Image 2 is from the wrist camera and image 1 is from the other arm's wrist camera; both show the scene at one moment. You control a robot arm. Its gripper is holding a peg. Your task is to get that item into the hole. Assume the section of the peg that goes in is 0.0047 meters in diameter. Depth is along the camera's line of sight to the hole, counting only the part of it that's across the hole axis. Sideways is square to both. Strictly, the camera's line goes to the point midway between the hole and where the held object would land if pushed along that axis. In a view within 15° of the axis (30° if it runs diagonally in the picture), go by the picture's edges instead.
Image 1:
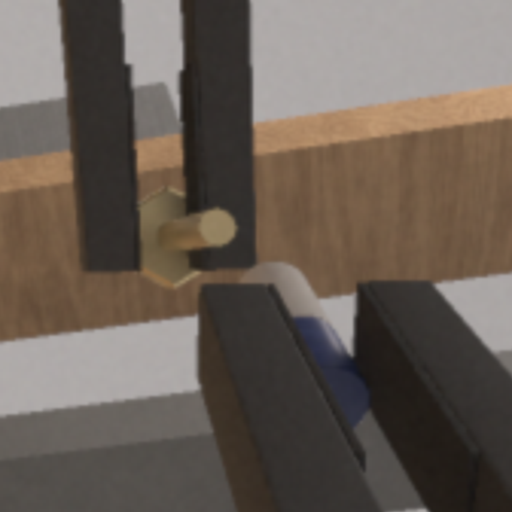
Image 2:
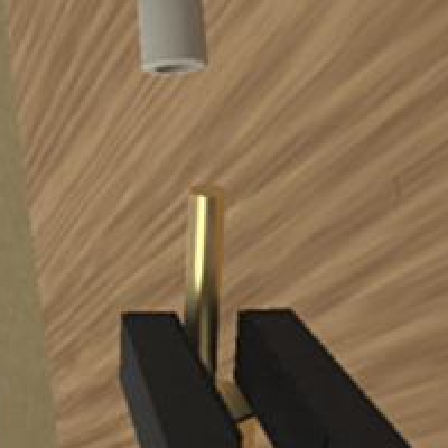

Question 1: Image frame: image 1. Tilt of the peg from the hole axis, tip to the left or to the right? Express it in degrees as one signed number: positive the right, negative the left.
13
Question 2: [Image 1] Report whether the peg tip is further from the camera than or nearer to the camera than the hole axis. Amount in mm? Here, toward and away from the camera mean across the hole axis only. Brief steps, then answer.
Image 1: tip at (217, 227), hole at (270, 292)
Image 2: tip at (207, 190), hole at (175, 68)
Let g be the gap along the axis, d the offset away from image 1's camera, and s the offset to the right in image 1
s ≈ -2.2 mm
In image 1 it looks 10.3 mm out along the axis: 0.52 g - 0.86 d - 0.01 s = 10.3
In image 2 it looks 16.5 mm out along the axis: 0.98 g + 0.15 d - 0.13 s = 16.5
Solving: g = 16.8 mm, d = -1.8 mm
Final answer: nearer, 1.8 mm
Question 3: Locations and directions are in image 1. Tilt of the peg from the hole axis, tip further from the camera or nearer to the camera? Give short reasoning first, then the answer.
Tip at (217, 227)
30 mm back along its center line: (174, 236)
If it were straight, that would be at (175, 142)
The difference has a component of 74.1 px further from the camera
At about 5.99 px/mm, that's 74.1 / 5.99 = 12.4 mm
Its back end leans asin(12.4 / 30) = 24° that way, so its tip points nearer to the camera
Final answer: nearer
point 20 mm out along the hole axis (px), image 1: (233, 221)
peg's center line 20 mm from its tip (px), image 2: (201, 323)
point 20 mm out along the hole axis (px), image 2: (186, 215)
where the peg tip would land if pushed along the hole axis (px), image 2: (197, 66)
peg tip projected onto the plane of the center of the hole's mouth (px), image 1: (247, 287)
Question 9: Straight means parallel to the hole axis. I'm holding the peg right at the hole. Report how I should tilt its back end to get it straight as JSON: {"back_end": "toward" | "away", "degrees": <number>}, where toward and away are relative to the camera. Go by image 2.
{"back_end": "toward", "degrees": 27}
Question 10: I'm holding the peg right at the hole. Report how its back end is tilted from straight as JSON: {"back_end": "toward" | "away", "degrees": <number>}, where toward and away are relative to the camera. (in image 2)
{"back_end": "away", "degrees": 27}
